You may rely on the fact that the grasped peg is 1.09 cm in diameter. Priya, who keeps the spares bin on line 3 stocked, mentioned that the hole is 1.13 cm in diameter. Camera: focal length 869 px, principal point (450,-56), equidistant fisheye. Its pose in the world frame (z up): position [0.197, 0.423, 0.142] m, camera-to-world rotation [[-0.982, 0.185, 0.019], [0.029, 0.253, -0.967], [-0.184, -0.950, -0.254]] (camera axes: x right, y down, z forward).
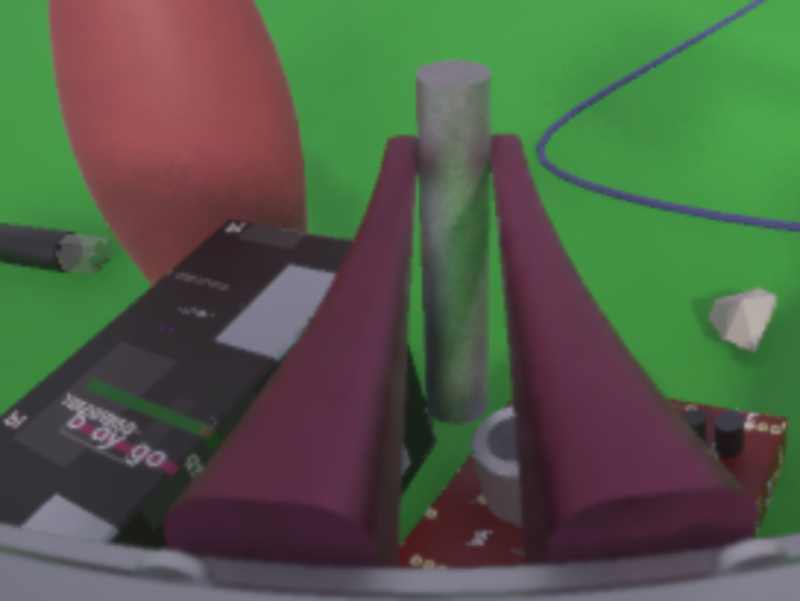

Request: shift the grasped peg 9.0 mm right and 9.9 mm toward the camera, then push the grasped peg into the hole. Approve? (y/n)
No. Swing the grasped peg's rear end 10° left, pivoting on its tip. Then make that move, and guide it straight in.
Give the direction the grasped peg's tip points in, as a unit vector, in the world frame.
[0.17, 0.04, -0.98]
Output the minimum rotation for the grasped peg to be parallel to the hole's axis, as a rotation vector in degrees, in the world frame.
[-2, 10, 0]
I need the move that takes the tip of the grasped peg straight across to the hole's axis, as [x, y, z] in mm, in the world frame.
[-10.0, 8.9, 0.0]
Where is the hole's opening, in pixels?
(519,437)
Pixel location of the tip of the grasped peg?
(457,404)
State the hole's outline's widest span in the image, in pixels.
67 px
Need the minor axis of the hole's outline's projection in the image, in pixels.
46 px
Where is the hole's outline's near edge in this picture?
(525,460)
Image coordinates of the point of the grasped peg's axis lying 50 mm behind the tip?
(454,157)
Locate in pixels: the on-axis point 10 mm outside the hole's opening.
(510,398)
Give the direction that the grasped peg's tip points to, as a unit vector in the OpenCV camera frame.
[0.01, 0.98, 0.21]
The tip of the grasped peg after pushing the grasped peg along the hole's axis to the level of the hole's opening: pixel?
(459,411)
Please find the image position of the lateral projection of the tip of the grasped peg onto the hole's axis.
(517,430)
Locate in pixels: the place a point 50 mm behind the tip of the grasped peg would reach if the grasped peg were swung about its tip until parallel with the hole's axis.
(396,169)
